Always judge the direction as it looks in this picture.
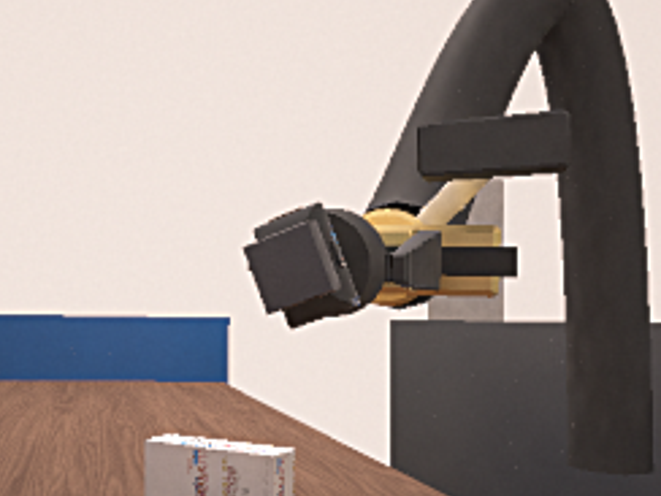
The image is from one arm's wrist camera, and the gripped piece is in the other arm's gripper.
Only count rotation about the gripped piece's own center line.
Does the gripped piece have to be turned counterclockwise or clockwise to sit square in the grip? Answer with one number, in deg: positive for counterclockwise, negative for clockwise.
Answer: -22
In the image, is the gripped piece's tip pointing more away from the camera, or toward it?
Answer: Toward
